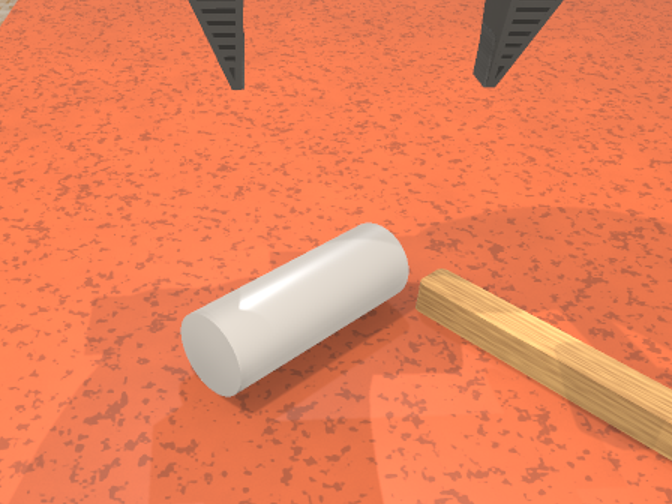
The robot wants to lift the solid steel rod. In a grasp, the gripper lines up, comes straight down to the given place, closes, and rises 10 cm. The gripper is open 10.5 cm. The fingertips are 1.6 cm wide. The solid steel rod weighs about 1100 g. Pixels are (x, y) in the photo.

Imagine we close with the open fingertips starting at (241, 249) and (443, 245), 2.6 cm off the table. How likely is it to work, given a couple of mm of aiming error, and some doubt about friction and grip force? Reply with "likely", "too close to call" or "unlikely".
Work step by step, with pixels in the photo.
Way in: clear.
The fingers overlap it by 1.5 cm from their tips.
They meet a corner or a slope.
That's too steep for friction to hold.
Answer: unlikely
